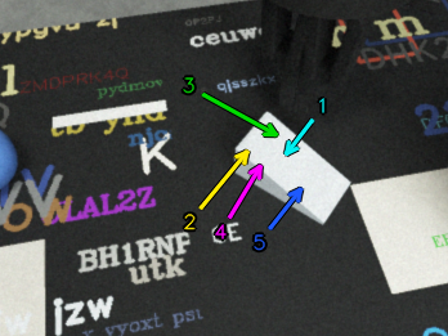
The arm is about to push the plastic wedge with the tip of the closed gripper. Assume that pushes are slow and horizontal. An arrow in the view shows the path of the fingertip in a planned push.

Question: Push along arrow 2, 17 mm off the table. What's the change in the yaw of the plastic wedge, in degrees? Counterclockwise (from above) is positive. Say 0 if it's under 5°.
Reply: -21
